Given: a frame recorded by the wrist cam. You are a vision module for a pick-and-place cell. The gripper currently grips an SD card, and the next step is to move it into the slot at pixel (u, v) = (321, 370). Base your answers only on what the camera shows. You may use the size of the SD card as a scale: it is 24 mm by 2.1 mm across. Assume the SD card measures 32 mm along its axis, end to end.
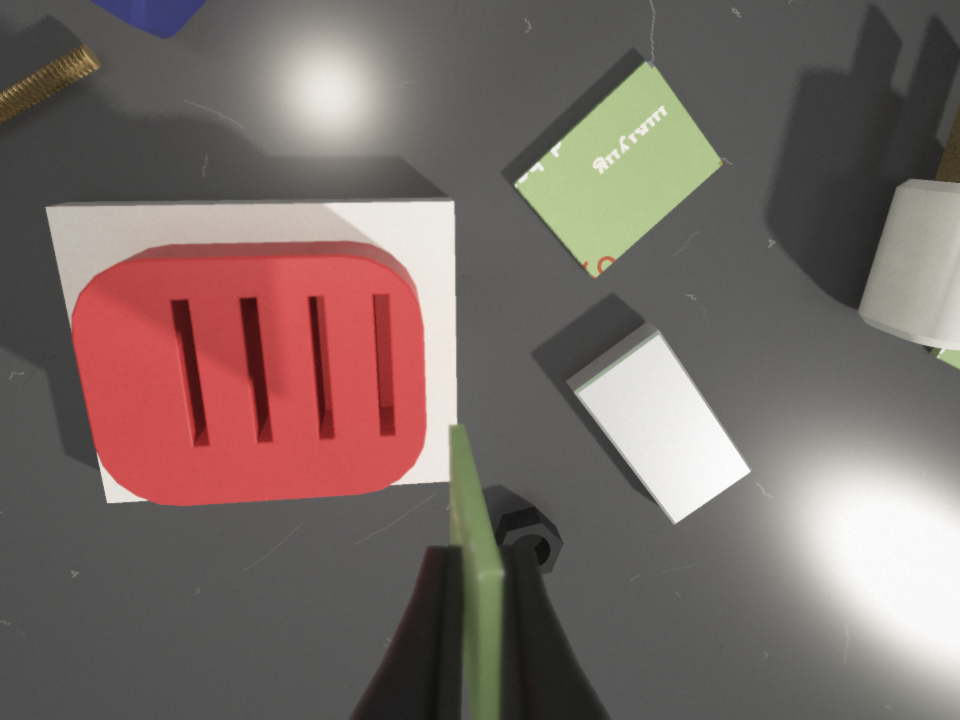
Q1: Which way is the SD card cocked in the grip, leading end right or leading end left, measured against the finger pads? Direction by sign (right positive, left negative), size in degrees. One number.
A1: -8
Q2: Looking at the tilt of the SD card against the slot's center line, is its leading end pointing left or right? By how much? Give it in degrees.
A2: 0°
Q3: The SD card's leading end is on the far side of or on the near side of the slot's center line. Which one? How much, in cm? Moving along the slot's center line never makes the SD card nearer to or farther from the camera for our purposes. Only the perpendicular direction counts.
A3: 1.15 cm to the far side
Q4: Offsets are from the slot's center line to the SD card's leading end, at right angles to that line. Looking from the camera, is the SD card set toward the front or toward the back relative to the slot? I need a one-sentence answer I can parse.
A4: It is set toward the back.
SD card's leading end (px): [457, 502]
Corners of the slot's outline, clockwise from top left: [306, 296], [323, 295], [334, 439], [318, 439]
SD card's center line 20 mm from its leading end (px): [474, 596]
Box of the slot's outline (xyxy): [306, 295, 334, 439]
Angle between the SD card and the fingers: 11°
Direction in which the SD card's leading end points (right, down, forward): [-0.13, -0.32, 0.94]
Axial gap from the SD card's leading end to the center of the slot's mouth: 2.18 cm
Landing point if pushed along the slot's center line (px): [444, 435]
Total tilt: 0°
